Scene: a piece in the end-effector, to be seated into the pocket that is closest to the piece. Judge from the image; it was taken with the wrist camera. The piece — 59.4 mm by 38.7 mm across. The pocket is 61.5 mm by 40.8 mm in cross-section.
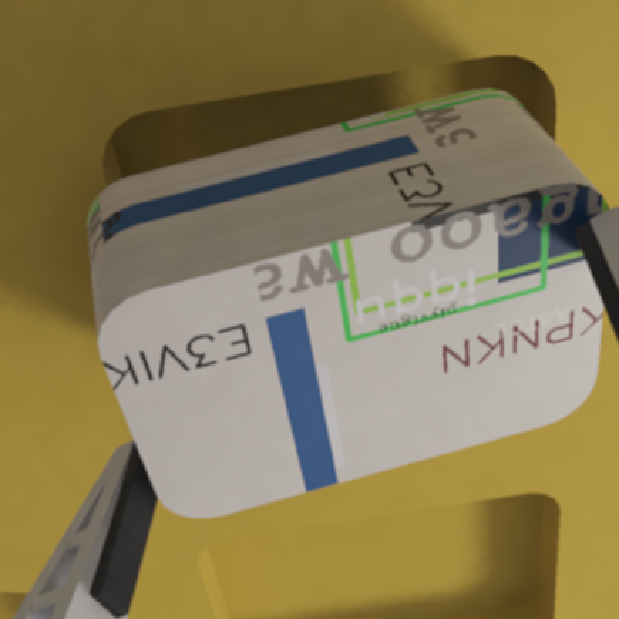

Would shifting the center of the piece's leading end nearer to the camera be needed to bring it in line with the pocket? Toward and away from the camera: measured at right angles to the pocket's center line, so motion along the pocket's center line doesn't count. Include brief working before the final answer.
Leading end at x=323, y=255, pocket at x=339, y=220
Gap along the axis ≈ 5.1 mm
Pushed straight in, it lands at x=320, y=236
Its miss has a component of 12.4 px further from the camera
Scale that way ≈ 6.04 px/mm
Offset = 12.4 / 6.04 = 2.1 mm
Answer: yes
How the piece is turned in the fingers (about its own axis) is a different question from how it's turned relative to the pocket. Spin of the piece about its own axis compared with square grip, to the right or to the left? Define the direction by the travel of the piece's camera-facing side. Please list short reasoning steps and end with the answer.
Across its leading end, its midline runs from x=116, y=309 to x=525, y=202
Square in the fingers, that would run from x=157, y=368 to x=507, y=131
So it's rolled about 24° to the right
Answer: right
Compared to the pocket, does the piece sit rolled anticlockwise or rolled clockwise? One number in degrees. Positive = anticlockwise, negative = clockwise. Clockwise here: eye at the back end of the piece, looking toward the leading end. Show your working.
Across its leading end, its midline runs from x=116, y=309 to x=525, y=202
Matched to the pocket, that would run from x=114, y=305 to x=525, y=207
So it's rolled about 2° anticlockwise
Answer: 2
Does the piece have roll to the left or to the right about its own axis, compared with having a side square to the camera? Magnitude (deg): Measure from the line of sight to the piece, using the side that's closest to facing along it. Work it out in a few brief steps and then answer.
Across its leading end, its midline runs from x=116, y=309 to x=525, y=202
Square to the camera, that would run from x=131, y=338 to x=522, y=169
So it's rolled about 11° to the right
Answer: 11 degrees right
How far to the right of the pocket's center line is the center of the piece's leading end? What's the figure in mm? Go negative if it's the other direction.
-3.1
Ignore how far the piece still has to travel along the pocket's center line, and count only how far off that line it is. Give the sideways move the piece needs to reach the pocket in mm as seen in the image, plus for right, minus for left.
+3.1 mm
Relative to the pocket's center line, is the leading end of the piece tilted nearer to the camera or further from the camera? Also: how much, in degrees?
4 degrees nearer
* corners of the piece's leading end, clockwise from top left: x=71, y=191, x=527, y=76, x=523, y=306, x=152, y=406
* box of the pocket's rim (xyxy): [87, 45, 559, 363]
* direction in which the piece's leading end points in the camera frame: [-0.22, -0.64, 0.74]
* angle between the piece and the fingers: 17 degrees
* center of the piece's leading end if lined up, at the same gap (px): x=343, y=238
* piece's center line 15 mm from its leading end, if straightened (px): x=335, y=318
